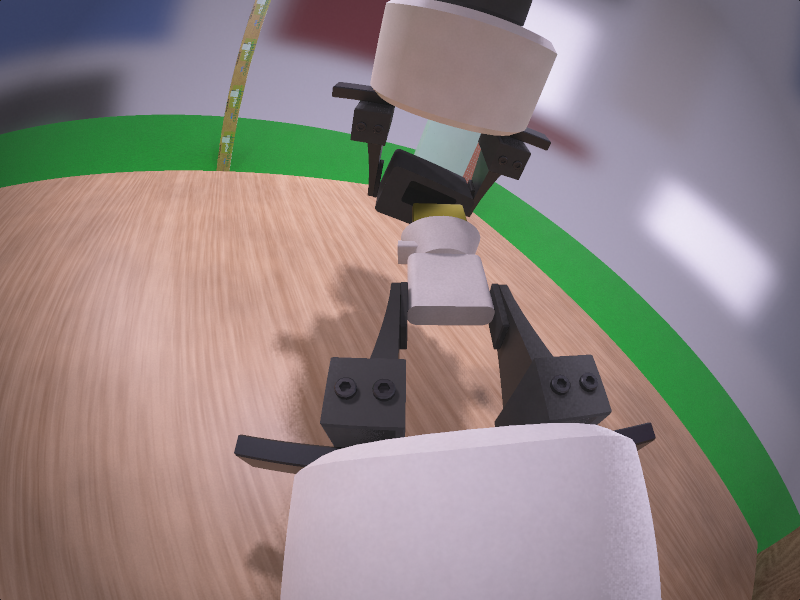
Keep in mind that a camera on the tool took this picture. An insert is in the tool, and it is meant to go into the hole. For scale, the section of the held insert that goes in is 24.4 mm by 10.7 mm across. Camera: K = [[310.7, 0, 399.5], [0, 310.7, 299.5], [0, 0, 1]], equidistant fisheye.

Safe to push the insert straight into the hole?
Not yet. Twist the insert 24° clockwise, as seen from its back end. Shift the insert 3 mm to the left. Then guide it straight in.
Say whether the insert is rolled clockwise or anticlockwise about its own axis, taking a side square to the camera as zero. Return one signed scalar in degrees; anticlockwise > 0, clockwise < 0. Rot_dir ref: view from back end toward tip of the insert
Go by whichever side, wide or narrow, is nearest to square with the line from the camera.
-12
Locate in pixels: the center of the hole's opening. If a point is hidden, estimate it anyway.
[429, 200]
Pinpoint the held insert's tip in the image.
[437, 212]
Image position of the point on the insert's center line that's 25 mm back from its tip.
[441, 241]
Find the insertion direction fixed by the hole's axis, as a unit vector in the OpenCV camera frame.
[0.02, -0.72, 0.70]
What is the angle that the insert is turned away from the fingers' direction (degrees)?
0
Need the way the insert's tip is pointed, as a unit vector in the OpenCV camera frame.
[0.02, -0.72, 0.70]
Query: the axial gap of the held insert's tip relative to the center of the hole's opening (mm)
13
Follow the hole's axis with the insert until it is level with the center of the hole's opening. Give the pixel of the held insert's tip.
[435, 200]
